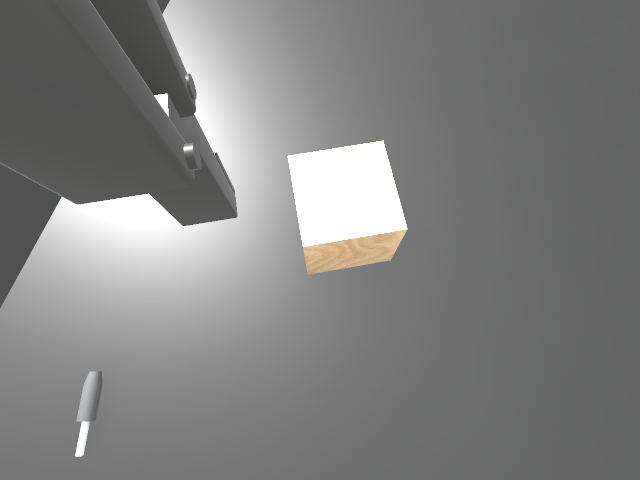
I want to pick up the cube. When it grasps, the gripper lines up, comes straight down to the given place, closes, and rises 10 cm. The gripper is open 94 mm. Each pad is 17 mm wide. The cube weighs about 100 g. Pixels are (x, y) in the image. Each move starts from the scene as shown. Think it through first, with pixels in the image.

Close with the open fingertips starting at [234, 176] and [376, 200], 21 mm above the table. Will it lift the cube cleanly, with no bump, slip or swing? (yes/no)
Way in: a finger hits the cube at [388, 161].
Answer: no

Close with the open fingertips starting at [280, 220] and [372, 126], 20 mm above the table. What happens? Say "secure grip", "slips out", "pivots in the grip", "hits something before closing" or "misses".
Way in: clear.
The fingers overlap it by 36 mm from their tips.
They meet a corner or a slope.
That's too steep for friction to hold.
Answer: slips out

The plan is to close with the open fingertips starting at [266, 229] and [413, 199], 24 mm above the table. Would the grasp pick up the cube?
Way in: clear.
The fingers overlap it by 32 mm from their tips.
Width at the pads: 55 mm
Once gripped, the pads press on it head-on.
Weight: about 100 g
Center of mass: [343, 212], 1 mm horizontally from the middle of where it's gripped
The pads can hold that.
Answer: Yes.

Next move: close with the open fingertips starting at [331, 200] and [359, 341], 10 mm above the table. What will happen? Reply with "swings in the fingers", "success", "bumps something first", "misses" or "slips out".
Way in: a finger hits the cube at [316, 164].
Answer: bumps something first

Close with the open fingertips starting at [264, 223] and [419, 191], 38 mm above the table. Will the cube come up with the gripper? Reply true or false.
Way in: clear.
The fingers overlap it by 17 mm from their tips.
Width at the pads: 55 mm
Once gripped, the pads press on it head-on.
Weight: about 100 g
Center of mass: [343, 212], 1 mm horizontally from the middle of where it's gripped
The pads can hold that.
Answer: true

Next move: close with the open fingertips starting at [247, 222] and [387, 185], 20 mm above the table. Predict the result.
Way in: clear.
The fingers overlap it by 36 mm from their tips.
Width at the pads: 56 mm
Once gripped, the pads press on it head-on.
Weight: about 100 g
Center of mass: [343, 212], 14 mm horizontally from the middle of where it's gripped
The pads can hold that.
Answer: It's held firmly, and lifts cleanly.
